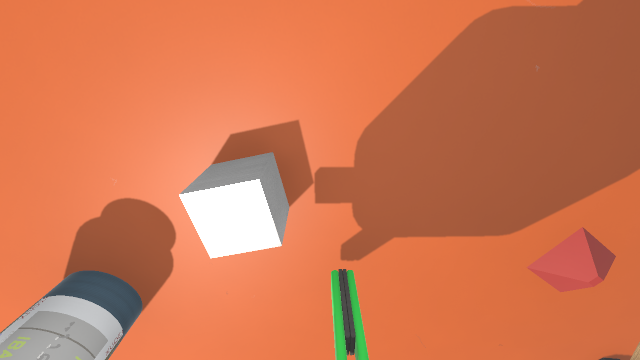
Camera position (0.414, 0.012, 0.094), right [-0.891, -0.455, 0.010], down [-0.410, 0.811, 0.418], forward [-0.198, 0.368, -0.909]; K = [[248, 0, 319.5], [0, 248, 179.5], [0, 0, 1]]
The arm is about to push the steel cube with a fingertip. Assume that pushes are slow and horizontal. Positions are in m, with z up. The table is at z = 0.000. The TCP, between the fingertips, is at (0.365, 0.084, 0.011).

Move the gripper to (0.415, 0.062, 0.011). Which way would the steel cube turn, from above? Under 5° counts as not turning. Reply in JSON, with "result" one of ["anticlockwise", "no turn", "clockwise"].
{"result": "anticlockwise"}

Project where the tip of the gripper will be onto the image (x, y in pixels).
(255, 194)

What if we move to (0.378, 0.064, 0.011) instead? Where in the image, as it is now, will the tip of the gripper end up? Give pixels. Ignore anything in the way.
(337, 233)
